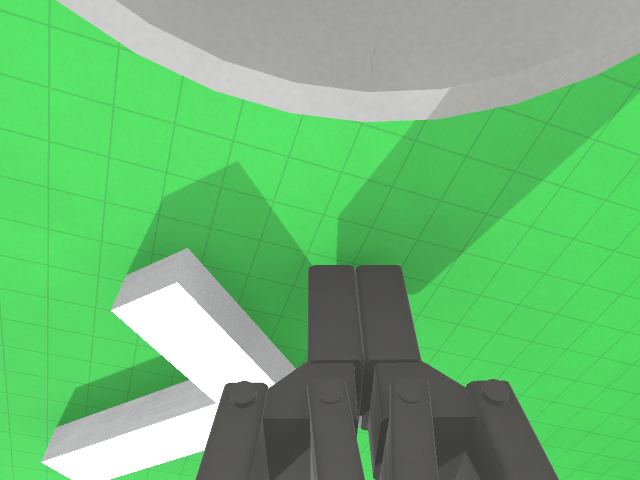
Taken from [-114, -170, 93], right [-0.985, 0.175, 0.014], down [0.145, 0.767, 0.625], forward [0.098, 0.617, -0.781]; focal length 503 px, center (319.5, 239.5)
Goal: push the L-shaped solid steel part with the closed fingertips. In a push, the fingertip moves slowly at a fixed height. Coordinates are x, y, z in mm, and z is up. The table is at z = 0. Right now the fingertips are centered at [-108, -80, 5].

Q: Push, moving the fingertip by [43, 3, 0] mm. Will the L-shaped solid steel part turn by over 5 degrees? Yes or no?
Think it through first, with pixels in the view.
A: The push goes from [352, 302] to [191, 333].
In the view, it goes mostly left.
The center of mass is at [182, 396].
The push's line passes above the center of mass.
Pushing left, above the center of mass, turns it counterclockwise.
Answer: Yes
